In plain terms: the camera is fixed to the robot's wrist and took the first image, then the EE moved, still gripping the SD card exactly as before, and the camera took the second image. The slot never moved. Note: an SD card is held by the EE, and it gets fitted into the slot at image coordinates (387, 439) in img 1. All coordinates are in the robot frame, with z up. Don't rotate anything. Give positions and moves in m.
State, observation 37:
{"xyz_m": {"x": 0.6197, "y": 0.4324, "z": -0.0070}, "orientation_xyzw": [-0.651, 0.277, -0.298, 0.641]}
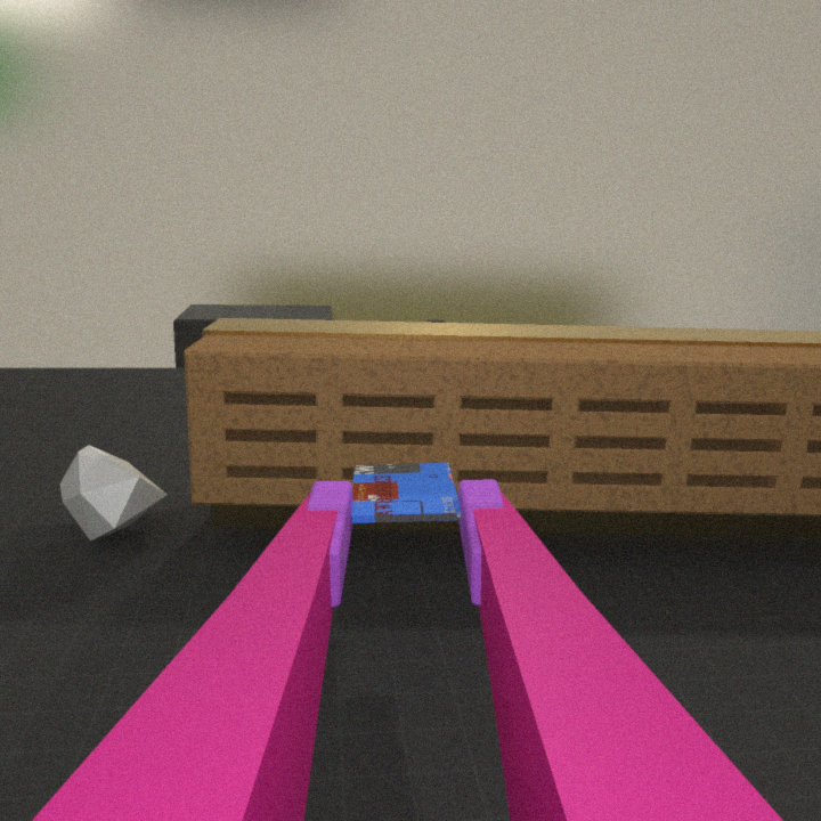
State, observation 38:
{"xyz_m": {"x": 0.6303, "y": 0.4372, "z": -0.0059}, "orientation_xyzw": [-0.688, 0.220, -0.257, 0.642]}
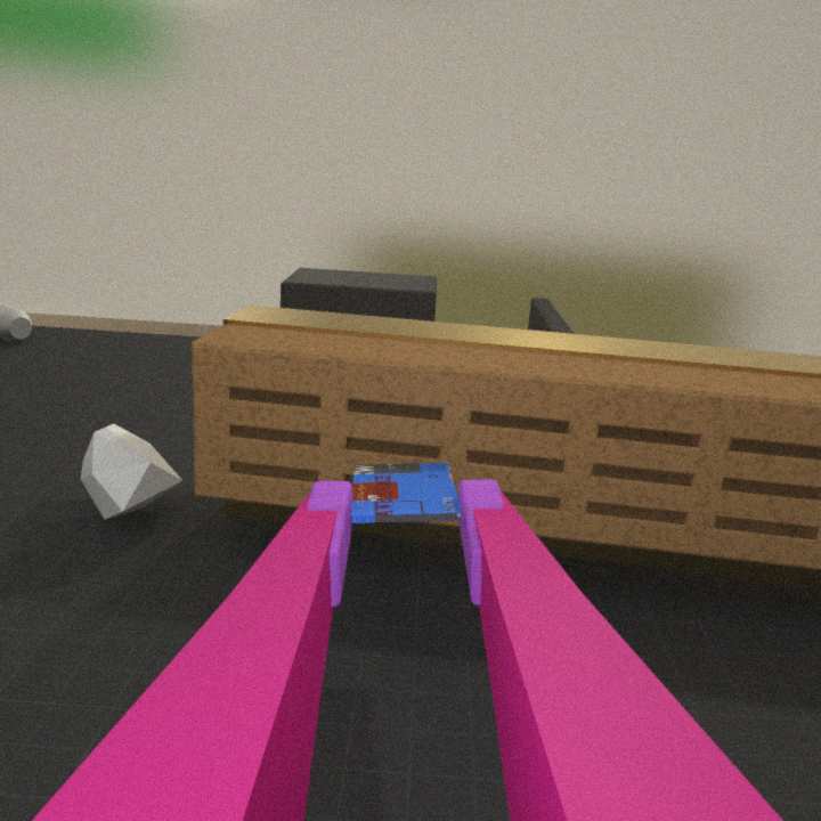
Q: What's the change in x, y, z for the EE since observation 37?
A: {"x": 0.0106, "y": 0.0048, "z": 0.0011}

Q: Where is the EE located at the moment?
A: {"x": 0.6303, "y": 0.4372, "z": -0.0059}
